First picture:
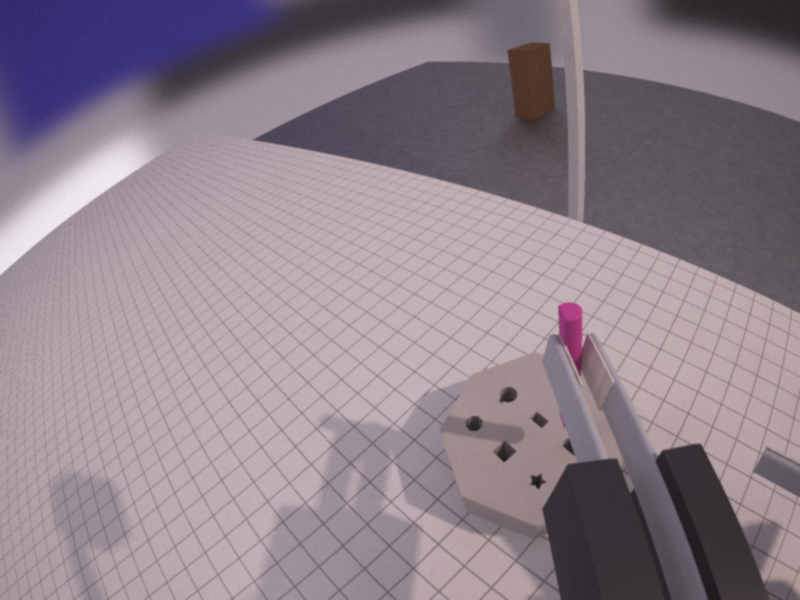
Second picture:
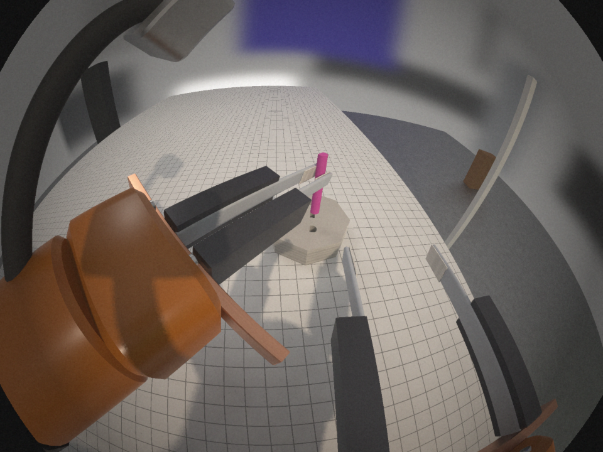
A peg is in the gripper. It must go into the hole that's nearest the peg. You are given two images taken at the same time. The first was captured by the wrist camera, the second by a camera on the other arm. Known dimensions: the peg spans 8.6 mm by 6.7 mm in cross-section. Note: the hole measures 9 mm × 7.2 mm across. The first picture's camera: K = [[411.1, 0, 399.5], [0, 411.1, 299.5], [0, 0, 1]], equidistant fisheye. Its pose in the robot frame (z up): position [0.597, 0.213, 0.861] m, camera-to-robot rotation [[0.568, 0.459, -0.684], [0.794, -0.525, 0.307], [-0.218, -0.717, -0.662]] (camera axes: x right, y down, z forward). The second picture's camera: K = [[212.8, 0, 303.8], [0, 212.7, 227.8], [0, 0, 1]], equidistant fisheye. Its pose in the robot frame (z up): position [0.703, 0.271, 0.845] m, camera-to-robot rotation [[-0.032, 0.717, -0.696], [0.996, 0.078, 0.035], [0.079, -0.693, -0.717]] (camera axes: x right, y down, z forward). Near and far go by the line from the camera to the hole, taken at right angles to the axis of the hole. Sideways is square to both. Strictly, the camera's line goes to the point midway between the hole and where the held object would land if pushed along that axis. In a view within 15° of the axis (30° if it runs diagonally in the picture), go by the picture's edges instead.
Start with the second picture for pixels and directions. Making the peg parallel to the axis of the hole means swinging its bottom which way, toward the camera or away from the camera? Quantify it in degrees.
away, 7°
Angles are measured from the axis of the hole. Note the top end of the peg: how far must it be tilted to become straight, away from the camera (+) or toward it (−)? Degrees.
-7°
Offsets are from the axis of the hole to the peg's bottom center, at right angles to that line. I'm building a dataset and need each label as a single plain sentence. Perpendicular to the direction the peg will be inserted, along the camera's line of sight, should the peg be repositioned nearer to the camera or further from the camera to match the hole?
It should be repositioned nearer to the camera.
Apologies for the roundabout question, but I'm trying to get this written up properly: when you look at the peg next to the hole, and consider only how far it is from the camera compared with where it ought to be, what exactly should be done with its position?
Move it closer to the camera
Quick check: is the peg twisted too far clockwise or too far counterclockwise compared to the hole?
clockwise
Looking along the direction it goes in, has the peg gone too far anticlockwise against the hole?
No
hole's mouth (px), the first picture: [572, 446]
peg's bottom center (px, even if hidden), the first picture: [567, 419]
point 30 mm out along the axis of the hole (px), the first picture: [582, 411]
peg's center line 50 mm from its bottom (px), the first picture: [569, 327]
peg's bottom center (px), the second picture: [314, 211]
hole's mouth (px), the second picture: [312, 228]
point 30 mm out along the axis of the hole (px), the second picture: [315, 205]
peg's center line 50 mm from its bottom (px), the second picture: [321, 161]
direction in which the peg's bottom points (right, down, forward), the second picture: [-0.09, 0.77, 0.63]
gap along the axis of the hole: 17 mm
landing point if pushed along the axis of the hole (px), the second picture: [312, 224]
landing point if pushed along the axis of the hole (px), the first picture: [562, 438]
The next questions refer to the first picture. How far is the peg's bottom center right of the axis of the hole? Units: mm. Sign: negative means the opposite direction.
-5
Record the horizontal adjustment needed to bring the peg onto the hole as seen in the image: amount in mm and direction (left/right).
5 mm right
